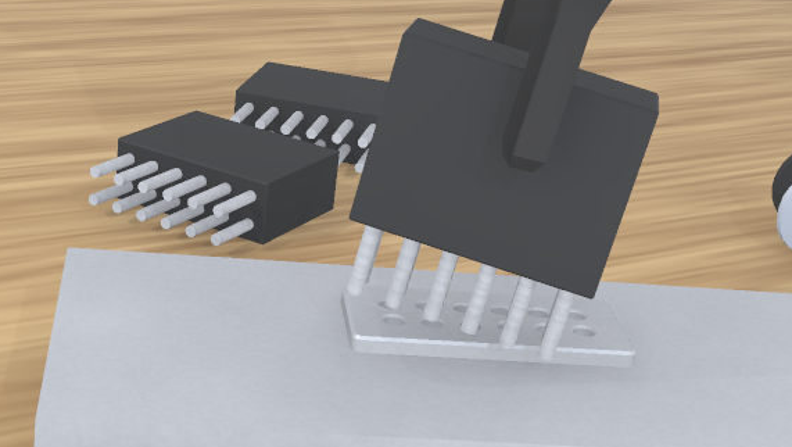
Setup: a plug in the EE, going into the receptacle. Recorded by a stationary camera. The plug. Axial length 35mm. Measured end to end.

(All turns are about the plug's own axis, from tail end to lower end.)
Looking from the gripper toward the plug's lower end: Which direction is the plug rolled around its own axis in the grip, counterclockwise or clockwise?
clockwise
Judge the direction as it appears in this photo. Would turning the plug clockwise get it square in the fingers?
no
